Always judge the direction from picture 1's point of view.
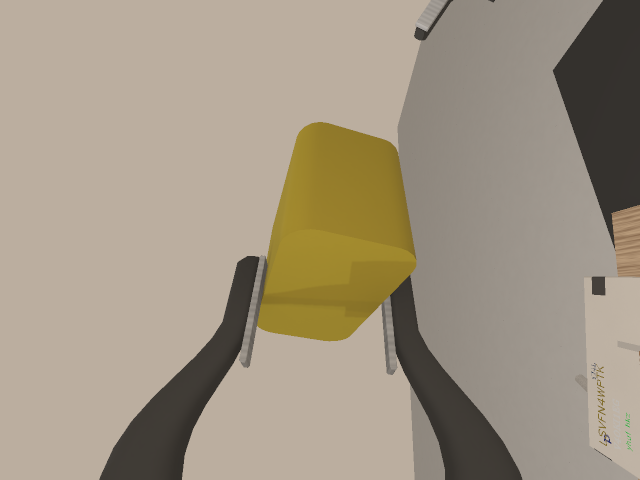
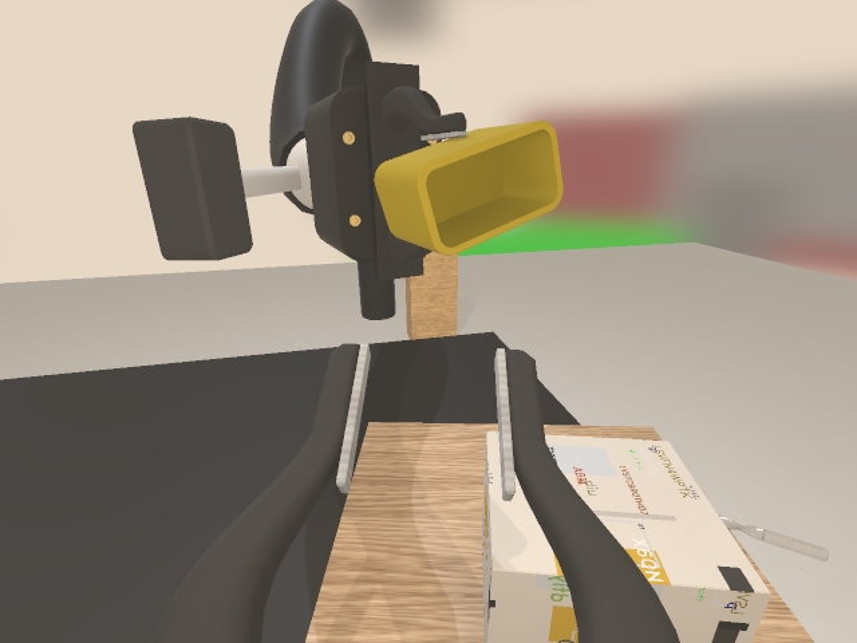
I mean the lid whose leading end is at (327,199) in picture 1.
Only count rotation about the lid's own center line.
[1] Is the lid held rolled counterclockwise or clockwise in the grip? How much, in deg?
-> Clockwise, 16.3°
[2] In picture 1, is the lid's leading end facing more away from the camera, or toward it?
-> Away
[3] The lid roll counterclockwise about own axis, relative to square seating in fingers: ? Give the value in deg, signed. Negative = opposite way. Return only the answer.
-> -16.3
